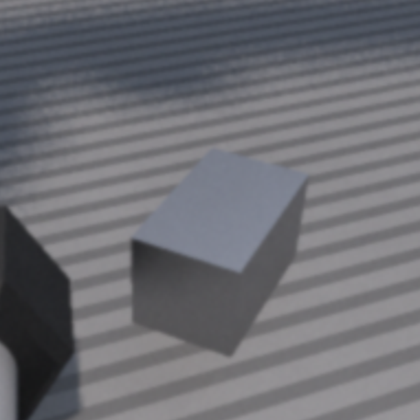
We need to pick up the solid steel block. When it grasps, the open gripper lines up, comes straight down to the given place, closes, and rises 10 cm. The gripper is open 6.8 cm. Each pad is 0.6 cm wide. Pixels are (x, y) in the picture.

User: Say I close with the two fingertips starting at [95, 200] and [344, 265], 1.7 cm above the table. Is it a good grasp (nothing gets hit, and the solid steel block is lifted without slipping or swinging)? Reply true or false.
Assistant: true
